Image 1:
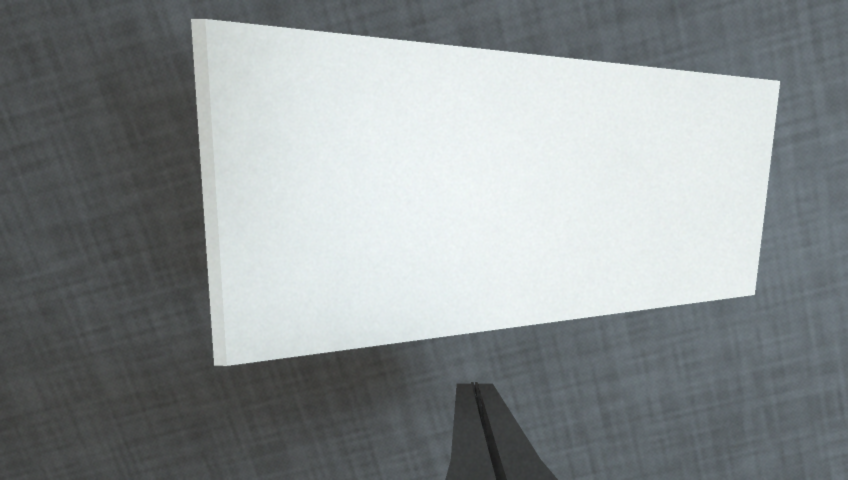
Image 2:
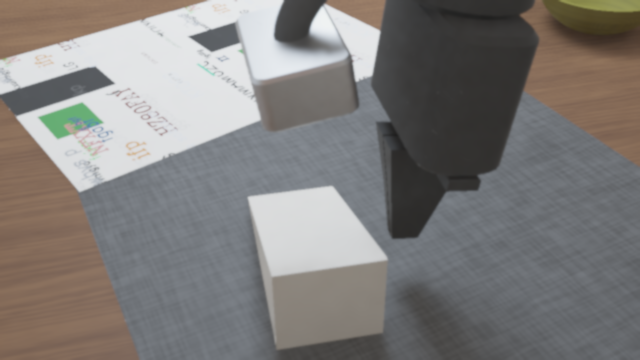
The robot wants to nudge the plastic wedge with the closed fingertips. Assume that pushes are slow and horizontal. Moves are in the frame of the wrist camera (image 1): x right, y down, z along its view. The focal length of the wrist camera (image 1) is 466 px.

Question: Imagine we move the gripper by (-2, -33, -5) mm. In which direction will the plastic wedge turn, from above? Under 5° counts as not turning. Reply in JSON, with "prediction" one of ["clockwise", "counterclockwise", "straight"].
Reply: {"prediction": "straight"}

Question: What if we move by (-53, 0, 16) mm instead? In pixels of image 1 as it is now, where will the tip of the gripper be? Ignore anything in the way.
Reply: (259, 386)
